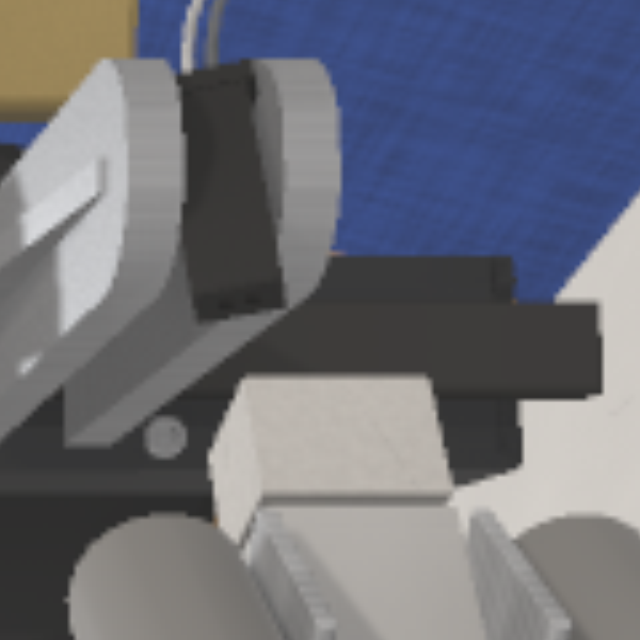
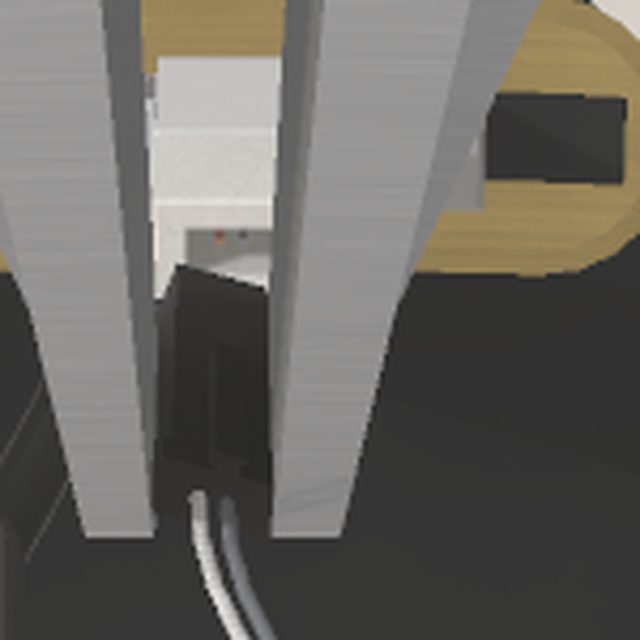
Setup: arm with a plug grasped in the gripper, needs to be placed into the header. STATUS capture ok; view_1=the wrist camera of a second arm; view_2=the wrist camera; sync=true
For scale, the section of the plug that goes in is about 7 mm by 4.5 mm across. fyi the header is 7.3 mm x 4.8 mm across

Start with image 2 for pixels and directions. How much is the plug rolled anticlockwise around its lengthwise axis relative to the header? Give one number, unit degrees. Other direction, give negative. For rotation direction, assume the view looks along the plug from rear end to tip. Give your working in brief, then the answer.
Across its tip, its midline runs from [167, 283] to [256, 307]
Matched to the header, that would run from [164, 295] to [259, 295]
So it's rolled about 19° clockwise
Answer: -19

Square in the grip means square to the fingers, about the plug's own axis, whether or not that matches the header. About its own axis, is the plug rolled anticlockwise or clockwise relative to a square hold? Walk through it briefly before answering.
Across its tip, its midline runs from [167, 283] to [256, 307]
Square in the fingers, that would run from [164, 295] to [259, 295]
So it's rolled about 19° clockwise
Answer: Clockwise

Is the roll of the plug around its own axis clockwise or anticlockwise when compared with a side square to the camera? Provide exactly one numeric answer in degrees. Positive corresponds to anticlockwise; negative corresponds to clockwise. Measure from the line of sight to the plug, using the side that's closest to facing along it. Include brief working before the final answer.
Across its tip, its midline runs from [167, 283] to [256, 307]
Square to the camera, that would run from [164, 295] to [259, 295]
So it's rolled about 19° clockwise
Answer: -19

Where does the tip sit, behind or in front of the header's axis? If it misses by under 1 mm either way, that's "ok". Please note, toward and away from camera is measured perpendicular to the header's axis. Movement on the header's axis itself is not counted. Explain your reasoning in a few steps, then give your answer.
Image 2: tip at [212, 295], header at [231, 252]
Image 1: tip at [239, 302], header at [314, 413]
Let g be the gap along the axis, d the offset away from image 2's camera, and s the offset to the right in image 2
s ≈ -1.5 mm
In image 2 it looks 3.2 mm out along the axis: 0.6 g + 0.8 d + 0.01 s = 3.2
In image 1 it looks 9.6 mm out along the axis: 0.86 g + 0.48 d - 0.19 s = 9.6
Solving: g = 14.8 mm, d = -7.1 mm
Answer: In front

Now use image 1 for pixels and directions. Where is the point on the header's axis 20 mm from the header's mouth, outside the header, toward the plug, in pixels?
[273, 192]

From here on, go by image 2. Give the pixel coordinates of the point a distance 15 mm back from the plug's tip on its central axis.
[212, 430]

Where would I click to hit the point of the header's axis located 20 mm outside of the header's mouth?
[233, 412]

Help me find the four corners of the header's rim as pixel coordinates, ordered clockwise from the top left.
[186, 229], [276, 229], [274, 275], [186, 275]

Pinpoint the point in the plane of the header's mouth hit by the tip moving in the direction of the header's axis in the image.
[212, 181]

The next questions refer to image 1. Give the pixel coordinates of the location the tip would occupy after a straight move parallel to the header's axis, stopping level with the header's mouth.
[267, 466]
